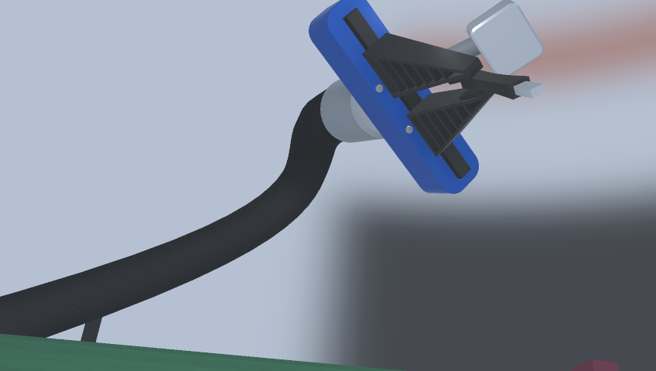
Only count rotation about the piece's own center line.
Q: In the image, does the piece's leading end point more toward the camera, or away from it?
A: toward

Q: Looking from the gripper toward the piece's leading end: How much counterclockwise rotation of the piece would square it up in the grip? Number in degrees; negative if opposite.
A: -15

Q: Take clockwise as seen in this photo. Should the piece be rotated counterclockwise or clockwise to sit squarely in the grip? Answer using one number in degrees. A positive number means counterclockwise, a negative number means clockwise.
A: 15

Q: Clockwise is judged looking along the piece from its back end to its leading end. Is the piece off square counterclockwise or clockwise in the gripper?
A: counterclockwise

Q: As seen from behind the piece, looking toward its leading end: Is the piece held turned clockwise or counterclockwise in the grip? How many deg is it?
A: 15° counterclockwise
